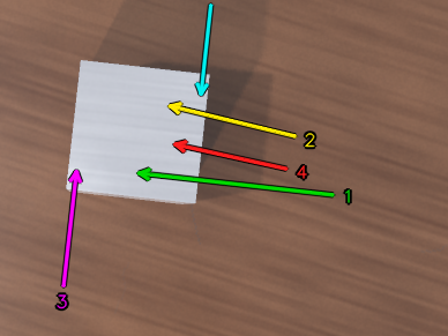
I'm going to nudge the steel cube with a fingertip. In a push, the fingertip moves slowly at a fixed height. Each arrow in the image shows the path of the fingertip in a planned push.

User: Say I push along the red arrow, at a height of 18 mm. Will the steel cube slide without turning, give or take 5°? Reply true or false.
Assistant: true
